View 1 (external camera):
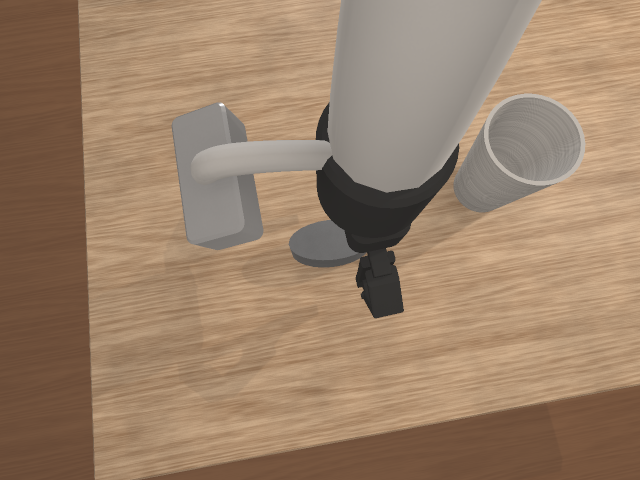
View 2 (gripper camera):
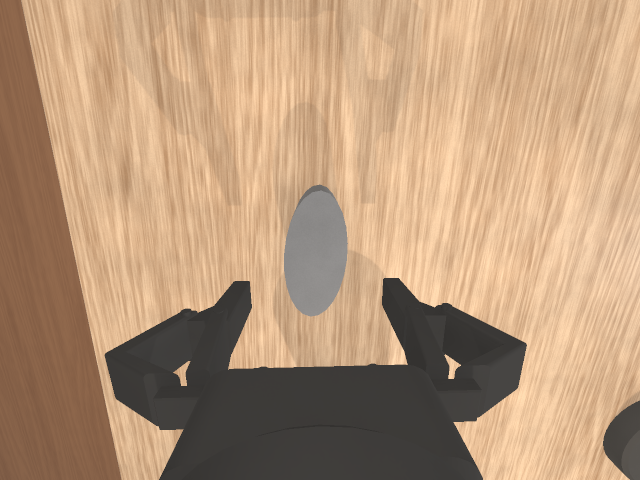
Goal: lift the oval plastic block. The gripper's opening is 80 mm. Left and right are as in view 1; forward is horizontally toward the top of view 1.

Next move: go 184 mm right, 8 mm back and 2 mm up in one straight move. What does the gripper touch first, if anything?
The cup
